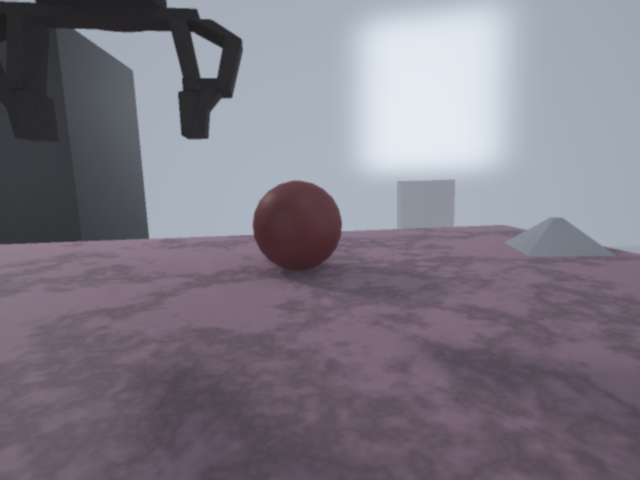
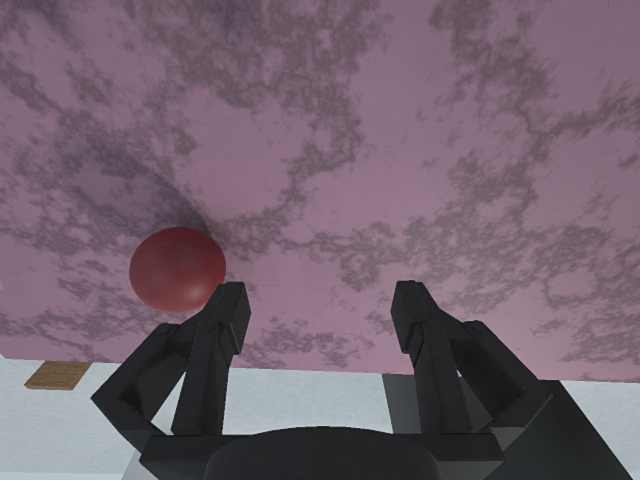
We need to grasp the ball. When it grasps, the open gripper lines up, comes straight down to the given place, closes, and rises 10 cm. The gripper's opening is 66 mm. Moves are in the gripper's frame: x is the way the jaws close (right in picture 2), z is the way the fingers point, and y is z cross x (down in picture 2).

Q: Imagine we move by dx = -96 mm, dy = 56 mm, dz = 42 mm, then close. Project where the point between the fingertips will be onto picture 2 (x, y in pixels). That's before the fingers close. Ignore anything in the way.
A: (184, 309)

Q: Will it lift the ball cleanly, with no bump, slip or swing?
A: No.

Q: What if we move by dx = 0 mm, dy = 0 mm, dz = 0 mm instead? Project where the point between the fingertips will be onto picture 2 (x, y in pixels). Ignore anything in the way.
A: (320, 297)

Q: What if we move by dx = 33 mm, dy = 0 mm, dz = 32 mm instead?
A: (380, 253)

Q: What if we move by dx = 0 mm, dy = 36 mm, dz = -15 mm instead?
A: (320, 371)

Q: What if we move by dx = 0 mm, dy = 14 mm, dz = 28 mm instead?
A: (320, 277)

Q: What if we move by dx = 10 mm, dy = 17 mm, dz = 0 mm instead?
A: (341, 320)

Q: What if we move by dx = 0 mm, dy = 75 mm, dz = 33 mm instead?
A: (320, 336)

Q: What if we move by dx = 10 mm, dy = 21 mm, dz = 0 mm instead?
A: (340, 326)
